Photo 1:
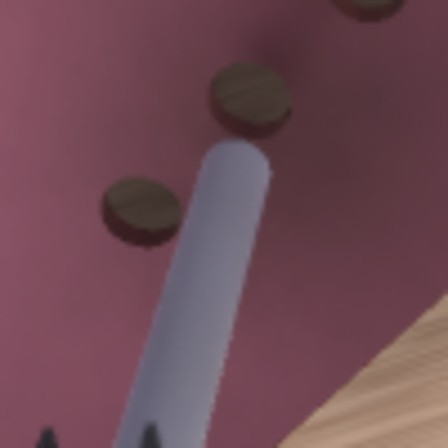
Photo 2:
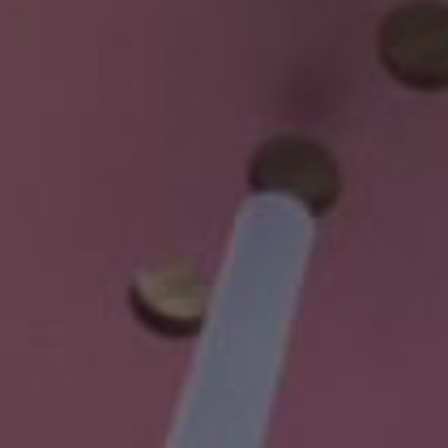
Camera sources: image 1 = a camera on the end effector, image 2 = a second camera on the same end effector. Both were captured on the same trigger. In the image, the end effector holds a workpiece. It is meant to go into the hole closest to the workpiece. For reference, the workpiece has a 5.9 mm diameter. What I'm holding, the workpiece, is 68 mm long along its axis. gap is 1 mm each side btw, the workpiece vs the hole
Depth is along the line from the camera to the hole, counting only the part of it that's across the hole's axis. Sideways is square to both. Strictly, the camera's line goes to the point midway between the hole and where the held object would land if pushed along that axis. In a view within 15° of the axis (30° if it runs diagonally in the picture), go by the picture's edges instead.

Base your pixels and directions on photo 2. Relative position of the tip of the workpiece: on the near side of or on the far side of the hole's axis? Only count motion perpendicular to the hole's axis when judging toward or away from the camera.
near side
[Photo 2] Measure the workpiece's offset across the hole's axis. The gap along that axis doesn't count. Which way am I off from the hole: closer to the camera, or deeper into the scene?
Closer to the camera.
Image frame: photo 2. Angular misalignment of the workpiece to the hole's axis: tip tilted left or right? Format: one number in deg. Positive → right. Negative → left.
0
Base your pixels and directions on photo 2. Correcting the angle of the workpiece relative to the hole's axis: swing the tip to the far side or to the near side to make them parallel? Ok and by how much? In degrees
0 deg
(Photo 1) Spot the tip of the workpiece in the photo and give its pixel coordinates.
(236, 169)
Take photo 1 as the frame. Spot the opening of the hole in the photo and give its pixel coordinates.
(249, 101)
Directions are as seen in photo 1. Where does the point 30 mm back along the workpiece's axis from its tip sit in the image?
(182, 361)
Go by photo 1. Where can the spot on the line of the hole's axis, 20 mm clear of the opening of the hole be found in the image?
(218, 206)
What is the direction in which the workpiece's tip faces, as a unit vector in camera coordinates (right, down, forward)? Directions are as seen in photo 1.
[-0.03, -0.58, 0.81]
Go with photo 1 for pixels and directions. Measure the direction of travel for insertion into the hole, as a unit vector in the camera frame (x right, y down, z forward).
[-0.03, -0.58, 0.82]
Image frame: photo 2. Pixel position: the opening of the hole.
(295, 178)
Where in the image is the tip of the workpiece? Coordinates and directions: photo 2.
(275, 225)
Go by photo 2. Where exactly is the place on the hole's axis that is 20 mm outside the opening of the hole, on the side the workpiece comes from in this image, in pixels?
(262, 303)
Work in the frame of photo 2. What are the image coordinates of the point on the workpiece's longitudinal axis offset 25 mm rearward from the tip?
(226, 401)
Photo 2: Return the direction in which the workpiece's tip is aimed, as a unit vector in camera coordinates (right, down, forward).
[-0.03, -0.58, 0.81]
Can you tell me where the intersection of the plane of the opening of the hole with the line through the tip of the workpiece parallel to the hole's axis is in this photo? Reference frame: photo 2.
(292, 162)
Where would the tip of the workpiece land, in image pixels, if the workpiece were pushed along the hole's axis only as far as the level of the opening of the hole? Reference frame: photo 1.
(252, 116)
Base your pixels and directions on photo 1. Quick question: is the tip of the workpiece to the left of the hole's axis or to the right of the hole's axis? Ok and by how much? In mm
right, 0.6 mm
